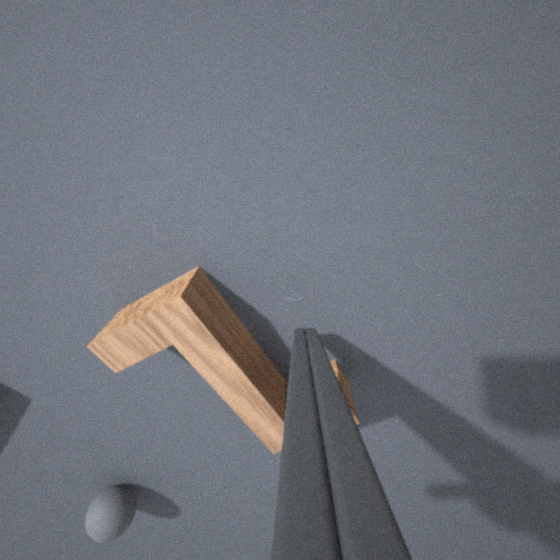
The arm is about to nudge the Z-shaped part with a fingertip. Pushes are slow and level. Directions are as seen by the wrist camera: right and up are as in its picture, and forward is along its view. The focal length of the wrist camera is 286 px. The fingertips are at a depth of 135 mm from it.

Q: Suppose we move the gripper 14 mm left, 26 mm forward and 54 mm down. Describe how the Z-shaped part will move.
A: It slides, and turns clockwise by about 20° (seen from above).

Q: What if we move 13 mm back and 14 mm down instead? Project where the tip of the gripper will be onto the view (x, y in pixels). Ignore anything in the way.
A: (307, 369)

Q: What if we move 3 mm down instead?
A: (304, 338)
